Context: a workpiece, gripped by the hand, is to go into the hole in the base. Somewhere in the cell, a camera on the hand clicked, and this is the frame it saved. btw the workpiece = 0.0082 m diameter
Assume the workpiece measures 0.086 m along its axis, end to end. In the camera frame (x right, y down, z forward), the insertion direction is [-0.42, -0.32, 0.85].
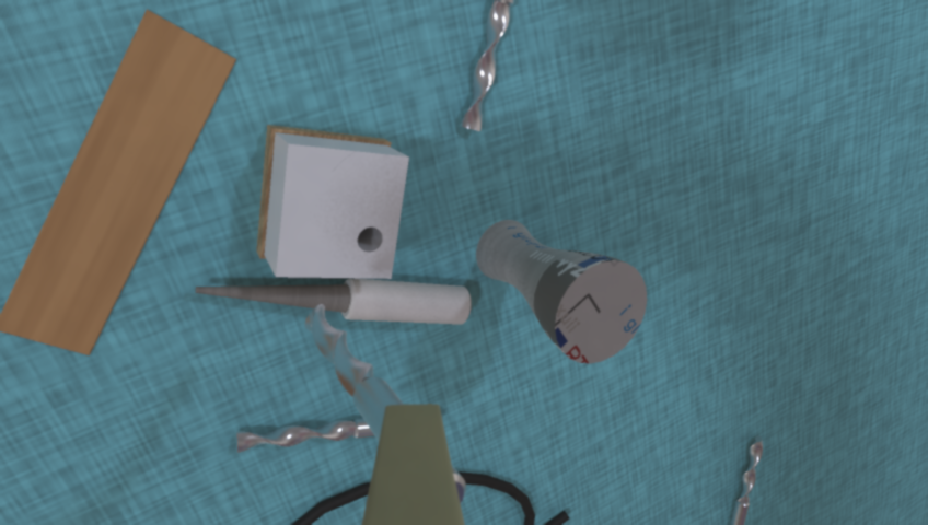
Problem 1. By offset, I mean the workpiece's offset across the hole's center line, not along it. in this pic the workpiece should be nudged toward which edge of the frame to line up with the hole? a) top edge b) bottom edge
a

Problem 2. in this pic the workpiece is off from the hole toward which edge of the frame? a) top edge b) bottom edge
b

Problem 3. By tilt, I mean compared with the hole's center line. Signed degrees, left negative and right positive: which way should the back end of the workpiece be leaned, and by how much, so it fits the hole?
-2°

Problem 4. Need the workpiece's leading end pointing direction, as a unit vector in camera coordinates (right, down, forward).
[-0.45, -0.28, 0.85]

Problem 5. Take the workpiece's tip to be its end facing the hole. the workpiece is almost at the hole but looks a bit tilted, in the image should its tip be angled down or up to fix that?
its tip should be angled up.

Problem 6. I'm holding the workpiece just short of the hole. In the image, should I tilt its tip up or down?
Up

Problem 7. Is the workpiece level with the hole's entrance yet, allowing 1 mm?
No

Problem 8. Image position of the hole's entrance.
(370, 239)

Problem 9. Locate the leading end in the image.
(314, 316)

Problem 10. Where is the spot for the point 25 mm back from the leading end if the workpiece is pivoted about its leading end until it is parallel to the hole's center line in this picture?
(338, 356)

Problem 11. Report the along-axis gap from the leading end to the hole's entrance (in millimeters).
38

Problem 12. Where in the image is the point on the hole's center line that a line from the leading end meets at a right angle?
(409, 277)

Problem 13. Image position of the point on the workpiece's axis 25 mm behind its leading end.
(340, 352)

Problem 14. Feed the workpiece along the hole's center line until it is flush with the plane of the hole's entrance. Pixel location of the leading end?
(288, 270)
